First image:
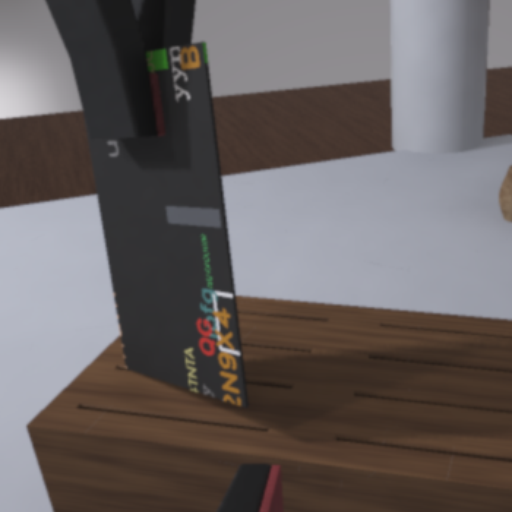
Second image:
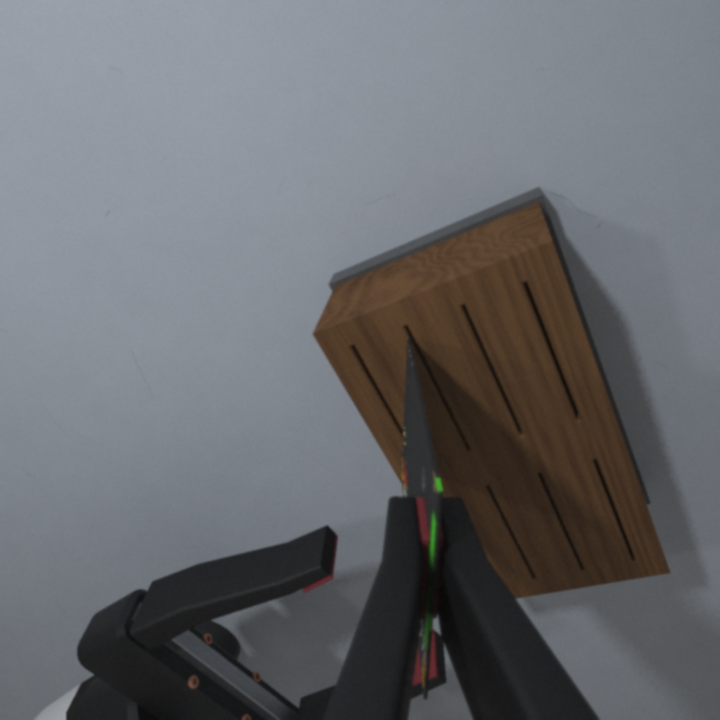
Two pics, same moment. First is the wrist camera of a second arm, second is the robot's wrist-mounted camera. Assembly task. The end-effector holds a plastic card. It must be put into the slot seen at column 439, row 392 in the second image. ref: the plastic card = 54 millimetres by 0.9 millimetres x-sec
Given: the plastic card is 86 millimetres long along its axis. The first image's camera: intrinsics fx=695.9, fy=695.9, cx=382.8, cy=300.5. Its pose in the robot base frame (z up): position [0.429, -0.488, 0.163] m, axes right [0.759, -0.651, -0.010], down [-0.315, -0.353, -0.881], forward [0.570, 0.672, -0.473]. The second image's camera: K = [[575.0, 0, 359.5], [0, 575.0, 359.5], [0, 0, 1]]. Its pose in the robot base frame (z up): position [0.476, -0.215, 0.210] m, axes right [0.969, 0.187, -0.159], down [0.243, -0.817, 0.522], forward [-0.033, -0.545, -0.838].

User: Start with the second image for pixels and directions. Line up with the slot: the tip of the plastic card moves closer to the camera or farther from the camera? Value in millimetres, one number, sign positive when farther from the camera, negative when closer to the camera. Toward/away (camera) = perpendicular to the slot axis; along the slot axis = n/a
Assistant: -6.2
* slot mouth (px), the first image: (202, 376)
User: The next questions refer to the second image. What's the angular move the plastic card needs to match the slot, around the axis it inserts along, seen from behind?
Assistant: 26.7 degrees counterclockwise
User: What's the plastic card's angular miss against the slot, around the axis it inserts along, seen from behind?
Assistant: 26.7 degrees clockwise
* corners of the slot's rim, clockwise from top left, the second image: (405, 329), (408, 328), (469, 447), (466, 448)
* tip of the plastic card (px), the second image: (405, 411)
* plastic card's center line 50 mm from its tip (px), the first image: (155, 203)
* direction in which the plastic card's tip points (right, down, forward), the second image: [0.01, -0.37, 0.93]
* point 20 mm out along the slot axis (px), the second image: (436, 428)
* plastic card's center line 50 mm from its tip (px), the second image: (417, 498)
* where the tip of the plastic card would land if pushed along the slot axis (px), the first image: (184, 401)
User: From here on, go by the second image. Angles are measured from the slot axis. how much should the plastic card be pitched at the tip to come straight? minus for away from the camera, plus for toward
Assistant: +10.7°
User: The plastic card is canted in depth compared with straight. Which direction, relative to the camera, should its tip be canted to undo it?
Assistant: Toward the camera
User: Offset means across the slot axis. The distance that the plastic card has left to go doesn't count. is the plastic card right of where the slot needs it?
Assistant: no
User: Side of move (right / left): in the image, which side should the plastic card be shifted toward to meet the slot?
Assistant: Right
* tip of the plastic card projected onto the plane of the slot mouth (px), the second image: (406, 402)
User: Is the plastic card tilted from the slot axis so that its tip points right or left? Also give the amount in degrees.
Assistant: left, 8.0°
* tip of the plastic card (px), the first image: (182, 386)
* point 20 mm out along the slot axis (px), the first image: (192, 316)
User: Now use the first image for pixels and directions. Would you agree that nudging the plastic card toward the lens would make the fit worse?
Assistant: Yes
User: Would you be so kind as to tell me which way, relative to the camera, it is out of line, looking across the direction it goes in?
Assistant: Toward the camera
